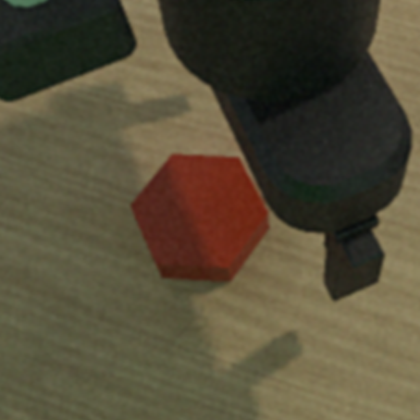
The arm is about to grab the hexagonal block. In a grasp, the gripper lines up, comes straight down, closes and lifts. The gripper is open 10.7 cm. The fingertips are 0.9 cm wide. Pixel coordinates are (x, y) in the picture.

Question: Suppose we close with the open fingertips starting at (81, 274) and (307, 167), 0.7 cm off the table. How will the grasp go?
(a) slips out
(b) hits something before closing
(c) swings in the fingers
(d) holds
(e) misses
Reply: d
